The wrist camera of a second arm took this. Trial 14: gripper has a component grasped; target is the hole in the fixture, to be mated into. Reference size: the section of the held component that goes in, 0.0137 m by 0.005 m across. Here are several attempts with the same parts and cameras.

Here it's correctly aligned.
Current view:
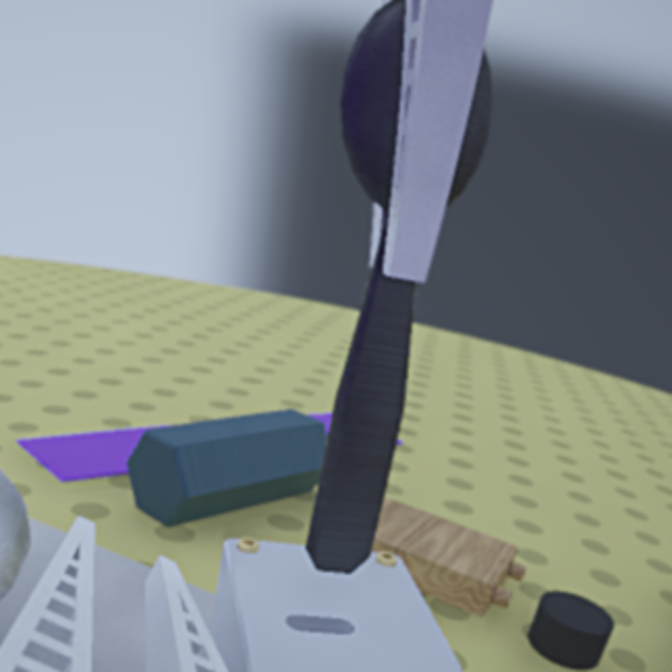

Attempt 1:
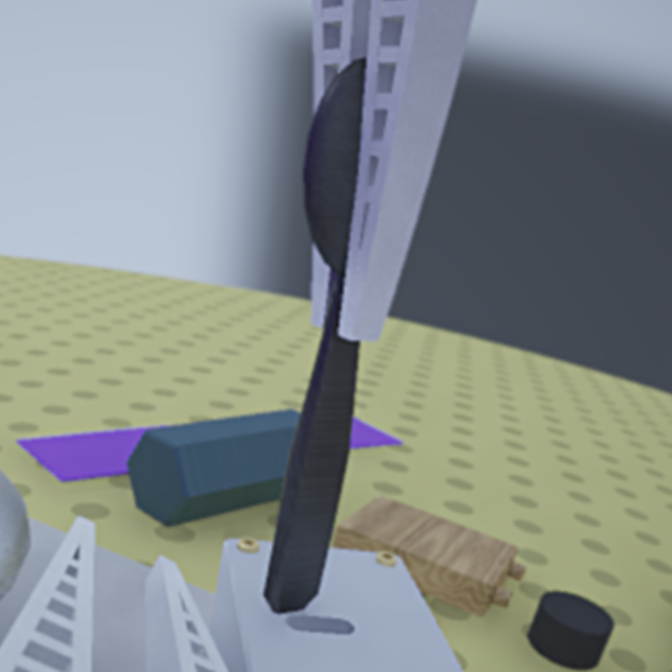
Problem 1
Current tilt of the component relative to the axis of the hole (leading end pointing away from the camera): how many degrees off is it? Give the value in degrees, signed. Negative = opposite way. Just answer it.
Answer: 0

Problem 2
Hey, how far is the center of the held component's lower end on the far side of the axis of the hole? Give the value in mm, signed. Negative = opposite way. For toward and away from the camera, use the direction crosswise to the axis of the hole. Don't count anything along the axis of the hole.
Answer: 3.0

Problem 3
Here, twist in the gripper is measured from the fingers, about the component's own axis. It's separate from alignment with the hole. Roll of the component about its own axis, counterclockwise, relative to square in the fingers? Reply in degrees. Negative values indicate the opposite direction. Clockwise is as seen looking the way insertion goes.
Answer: 0

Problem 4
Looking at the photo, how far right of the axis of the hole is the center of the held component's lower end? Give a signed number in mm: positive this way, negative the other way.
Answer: -7.5

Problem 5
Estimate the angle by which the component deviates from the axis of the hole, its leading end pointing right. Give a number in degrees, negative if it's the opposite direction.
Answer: 0

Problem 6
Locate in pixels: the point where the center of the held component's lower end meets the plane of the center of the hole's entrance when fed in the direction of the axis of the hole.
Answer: [287, 609]

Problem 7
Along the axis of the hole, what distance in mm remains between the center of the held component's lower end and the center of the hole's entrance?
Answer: 0.1 mm
